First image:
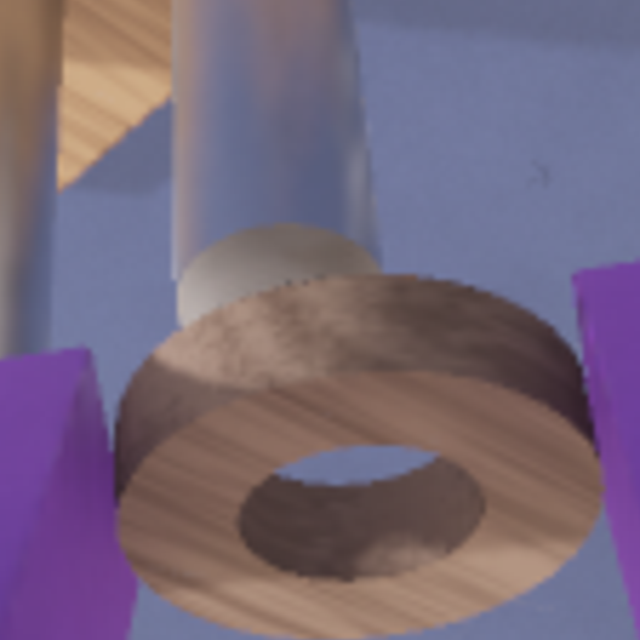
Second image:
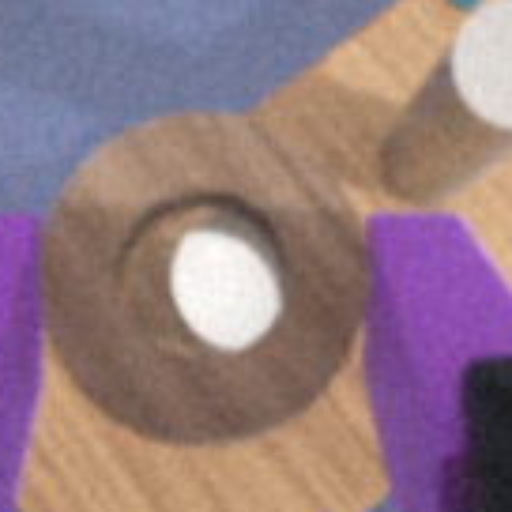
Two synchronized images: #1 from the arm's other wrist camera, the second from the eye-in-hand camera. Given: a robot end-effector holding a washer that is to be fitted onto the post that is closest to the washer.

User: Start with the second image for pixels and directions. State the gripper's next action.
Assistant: Tilt the washer's rear end 7 degrees down in the image, pivoting on its leading end. Shift the washer 3.7 mm right and 1.5 mm up in the image. Then push it straight on.
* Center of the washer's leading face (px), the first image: [352, 417]
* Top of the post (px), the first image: [281, 300]
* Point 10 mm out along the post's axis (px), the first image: [289, 423]
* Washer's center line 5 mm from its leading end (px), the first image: [359, 492]
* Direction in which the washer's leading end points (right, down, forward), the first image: [-0.08, -0.73, 0.68]
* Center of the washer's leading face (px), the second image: [202, 286]
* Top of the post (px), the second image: [243, 277]
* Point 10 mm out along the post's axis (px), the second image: [246, 269]
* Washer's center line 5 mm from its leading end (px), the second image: [202, 274]
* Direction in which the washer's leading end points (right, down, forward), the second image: [0.00, 0.33, 0.95]
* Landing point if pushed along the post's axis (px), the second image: [202, 294]
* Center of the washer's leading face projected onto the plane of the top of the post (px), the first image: [338, 273]
